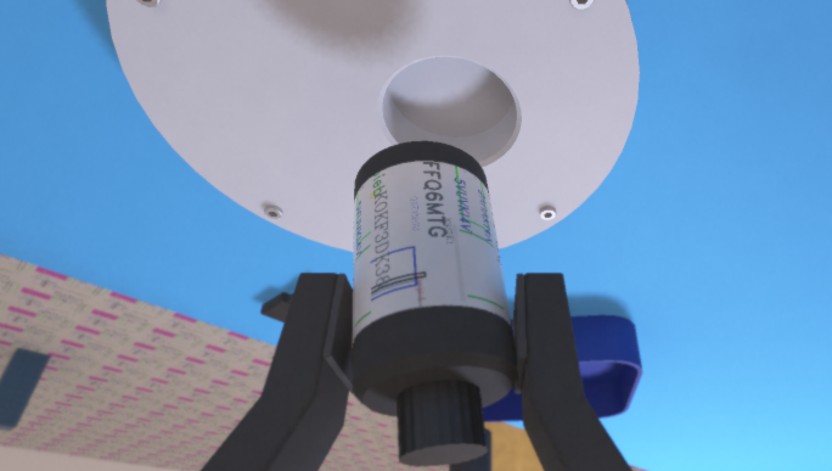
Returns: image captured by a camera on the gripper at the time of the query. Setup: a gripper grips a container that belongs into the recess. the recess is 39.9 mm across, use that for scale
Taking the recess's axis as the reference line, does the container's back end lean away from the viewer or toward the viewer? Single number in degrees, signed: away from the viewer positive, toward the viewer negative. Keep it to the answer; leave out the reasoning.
-1
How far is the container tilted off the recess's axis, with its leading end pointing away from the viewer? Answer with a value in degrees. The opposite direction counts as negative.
1
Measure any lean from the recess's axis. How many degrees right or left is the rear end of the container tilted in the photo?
8° right.
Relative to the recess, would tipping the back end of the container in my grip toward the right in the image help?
No
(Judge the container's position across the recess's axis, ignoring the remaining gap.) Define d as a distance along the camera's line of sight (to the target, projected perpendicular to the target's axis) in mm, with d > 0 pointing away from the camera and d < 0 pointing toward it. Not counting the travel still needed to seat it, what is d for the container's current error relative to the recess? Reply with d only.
-3.1
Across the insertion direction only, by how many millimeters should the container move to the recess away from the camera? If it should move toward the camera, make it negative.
+3.1 mm
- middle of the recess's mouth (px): (450, 120)
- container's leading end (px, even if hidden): (421, 185)
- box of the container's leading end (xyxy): [362, 141, 478, 221]
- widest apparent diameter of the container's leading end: 116 px
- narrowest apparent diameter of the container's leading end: 80 px
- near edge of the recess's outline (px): (456, 61)
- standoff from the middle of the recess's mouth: 29.2 mm
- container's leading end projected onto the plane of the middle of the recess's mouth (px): (429, 109)
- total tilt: 8°
